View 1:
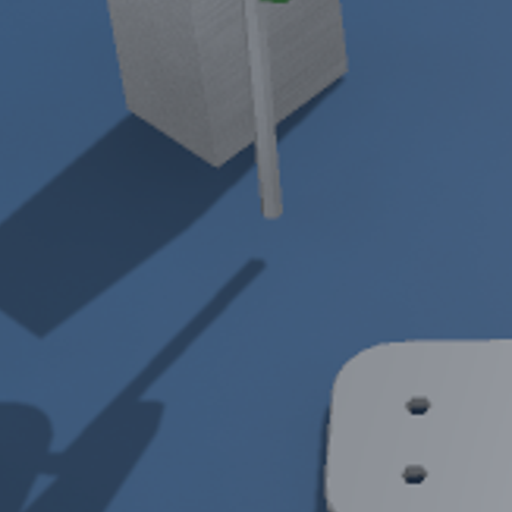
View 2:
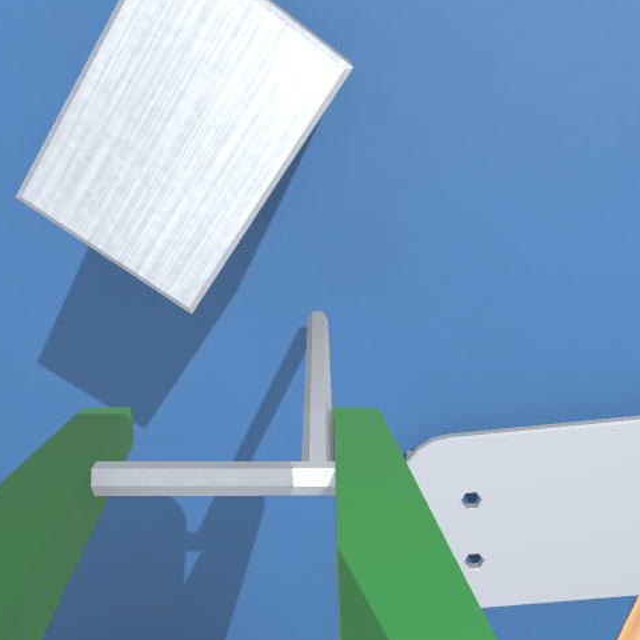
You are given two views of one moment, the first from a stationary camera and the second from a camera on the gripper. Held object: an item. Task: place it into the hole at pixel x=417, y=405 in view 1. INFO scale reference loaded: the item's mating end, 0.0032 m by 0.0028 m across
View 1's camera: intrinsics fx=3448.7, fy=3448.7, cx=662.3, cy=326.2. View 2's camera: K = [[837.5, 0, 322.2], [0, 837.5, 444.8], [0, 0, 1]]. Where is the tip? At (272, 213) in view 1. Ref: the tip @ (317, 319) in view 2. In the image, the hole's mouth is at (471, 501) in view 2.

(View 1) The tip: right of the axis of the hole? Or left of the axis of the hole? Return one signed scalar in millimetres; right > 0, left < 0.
-17.5
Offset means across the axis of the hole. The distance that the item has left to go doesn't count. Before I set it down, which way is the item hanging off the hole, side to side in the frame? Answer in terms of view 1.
Left
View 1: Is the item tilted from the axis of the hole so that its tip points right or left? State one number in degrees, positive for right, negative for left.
-2.2
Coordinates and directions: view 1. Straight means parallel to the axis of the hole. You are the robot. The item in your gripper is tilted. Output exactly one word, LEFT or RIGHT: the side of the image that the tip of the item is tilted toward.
LEFT
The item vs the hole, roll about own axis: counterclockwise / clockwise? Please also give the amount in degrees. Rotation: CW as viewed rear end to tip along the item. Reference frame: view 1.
6.7 degrees clockwise
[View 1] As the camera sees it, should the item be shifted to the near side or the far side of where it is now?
the near side
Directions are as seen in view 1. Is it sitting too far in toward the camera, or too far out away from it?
Too far out away from it
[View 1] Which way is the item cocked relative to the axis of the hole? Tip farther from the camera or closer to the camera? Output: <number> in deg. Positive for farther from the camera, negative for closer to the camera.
-1.9
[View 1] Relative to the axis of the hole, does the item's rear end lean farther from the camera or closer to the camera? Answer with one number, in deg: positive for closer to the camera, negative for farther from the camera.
-1.9
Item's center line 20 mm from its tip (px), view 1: (262, 113)
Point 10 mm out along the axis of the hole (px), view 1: (412, 358)
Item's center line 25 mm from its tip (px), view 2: (317, 366)
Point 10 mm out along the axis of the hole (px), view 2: (479, 530)
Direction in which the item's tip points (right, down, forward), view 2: [-0.01, -0.39, 0.92]
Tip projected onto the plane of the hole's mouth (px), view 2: (318, 315)
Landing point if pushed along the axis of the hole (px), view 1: (273, 223)
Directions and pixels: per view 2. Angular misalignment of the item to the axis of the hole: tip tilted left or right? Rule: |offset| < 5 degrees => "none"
none
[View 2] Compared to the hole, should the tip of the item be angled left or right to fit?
Right.
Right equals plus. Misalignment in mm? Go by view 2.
-20.9 mm
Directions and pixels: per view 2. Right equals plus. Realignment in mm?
20.9 mm
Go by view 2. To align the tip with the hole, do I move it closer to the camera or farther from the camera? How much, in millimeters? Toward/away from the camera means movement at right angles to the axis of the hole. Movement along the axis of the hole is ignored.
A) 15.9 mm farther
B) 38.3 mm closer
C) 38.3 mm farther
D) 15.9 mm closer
C
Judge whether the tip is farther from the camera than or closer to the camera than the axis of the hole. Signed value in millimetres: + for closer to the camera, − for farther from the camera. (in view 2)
38.3
